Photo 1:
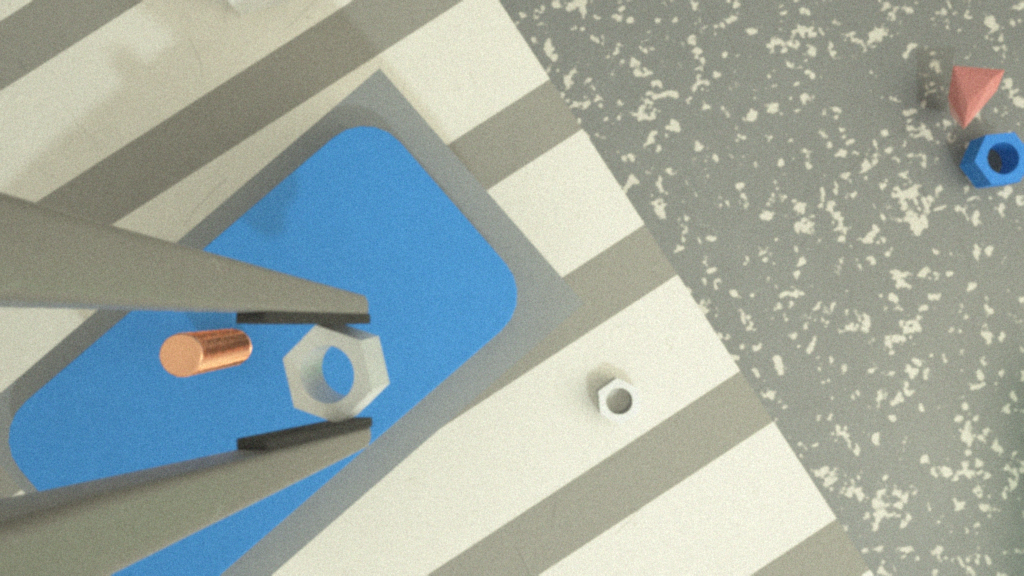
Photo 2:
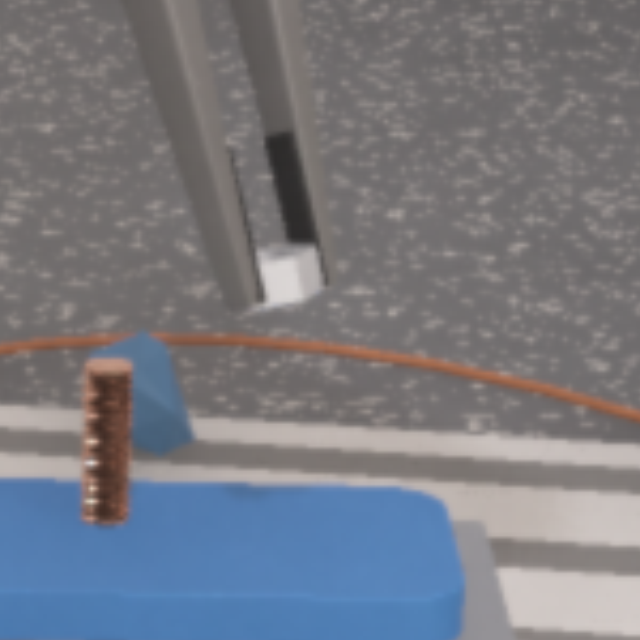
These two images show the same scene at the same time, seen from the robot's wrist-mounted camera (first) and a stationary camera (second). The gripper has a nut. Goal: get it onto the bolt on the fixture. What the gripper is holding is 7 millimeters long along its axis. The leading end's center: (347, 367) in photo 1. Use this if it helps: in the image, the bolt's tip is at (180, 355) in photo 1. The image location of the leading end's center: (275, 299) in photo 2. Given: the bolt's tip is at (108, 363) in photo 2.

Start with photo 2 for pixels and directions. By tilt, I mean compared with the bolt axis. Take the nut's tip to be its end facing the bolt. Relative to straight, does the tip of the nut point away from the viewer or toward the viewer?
toward

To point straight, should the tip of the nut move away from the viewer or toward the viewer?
away

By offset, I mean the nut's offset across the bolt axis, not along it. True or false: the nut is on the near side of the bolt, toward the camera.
True
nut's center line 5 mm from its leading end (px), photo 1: (332, 372)
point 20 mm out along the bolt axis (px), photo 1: (122, 363)
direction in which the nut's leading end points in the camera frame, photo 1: [0.22, -0.04, 0.97]
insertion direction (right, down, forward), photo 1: [0.00, 0.02, 1.00]
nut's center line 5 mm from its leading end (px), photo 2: (269, 267)
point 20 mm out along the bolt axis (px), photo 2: (111, 240)
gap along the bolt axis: 17.3 mm
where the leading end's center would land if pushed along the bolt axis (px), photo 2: (271, 409)
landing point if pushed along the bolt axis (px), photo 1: (368, 359)

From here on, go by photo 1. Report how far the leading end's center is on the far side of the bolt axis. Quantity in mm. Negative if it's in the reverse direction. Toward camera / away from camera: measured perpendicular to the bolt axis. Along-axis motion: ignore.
-32.4

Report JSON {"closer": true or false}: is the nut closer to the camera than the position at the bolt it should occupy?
{"closer": true}
